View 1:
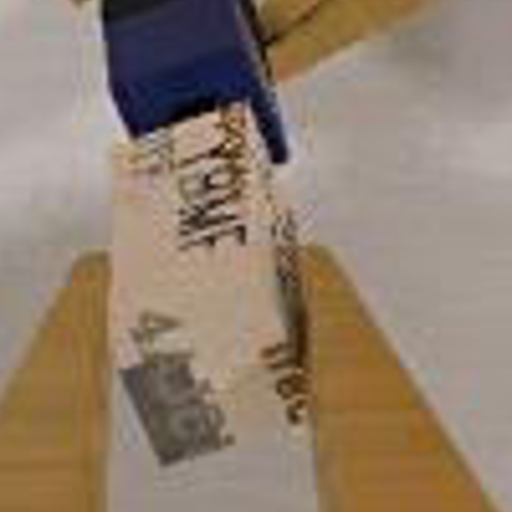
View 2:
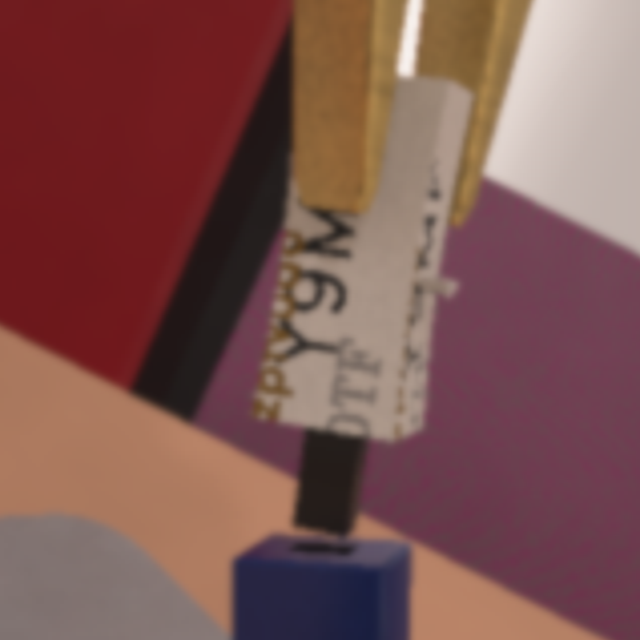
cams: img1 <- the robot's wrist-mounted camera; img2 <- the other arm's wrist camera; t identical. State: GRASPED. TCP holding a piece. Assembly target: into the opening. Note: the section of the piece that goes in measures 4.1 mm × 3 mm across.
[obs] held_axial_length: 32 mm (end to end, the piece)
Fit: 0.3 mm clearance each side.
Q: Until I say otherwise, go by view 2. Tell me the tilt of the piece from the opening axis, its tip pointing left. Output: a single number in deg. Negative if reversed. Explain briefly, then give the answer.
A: Tip at [323, 529]
20 mm back along its center line: [363, 253]
If it were straight, that would be at [326, 250]
The difference has a component of 37.0 px right
At about 14.21 px/mm, that's 37.0 / 14.21 = 2.6 mm
Its rear end leans asin(2.6 / 20) = 7° that way, so its tip points left
=> +7
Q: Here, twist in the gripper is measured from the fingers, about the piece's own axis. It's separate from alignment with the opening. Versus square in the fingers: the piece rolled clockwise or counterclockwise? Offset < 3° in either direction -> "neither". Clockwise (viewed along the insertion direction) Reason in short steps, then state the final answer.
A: Across its tip, its midline runs from [296, 524] to [350, 534]
Square in the fingers, that would run from [300, 523] to [347, 536]
So it's rolled about 19° counterclockwise
=> counterclockwise
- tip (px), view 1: [201, 137]
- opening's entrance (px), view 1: [201, 126]
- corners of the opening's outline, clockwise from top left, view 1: [166, 109], [213, 92], [235, 143], [189, 159]
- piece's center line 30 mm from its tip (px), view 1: [210, 357]
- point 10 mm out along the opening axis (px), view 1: [214, 202]
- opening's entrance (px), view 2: [323, 548]
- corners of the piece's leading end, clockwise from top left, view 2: [290, 527], [301, 522], [355, 532], [345, 538]
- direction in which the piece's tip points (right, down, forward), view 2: [-0.13, 0.96, 0.24]
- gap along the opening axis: 1.4 mm
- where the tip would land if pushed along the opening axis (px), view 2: [323, 548]
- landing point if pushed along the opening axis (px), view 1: [199, 127]
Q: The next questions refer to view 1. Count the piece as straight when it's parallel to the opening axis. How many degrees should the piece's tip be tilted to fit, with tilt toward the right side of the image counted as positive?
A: -3°
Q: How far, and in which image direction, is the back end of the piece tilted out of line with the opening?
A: 3° to the left
